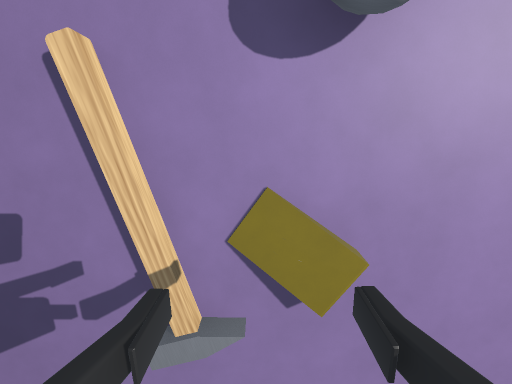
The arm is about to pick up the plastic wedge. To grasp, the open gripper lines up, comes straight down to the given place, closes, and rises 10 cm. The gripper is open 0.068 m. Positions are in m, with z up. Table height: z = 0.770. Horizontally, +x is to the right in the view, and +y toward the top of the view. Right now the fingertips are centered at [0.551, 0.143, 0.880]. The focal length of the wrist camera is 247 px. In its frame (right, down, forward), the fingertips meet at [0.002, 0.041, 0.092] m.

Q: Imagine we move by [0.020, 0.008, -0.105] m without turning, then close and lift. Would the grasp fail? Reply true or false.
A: true
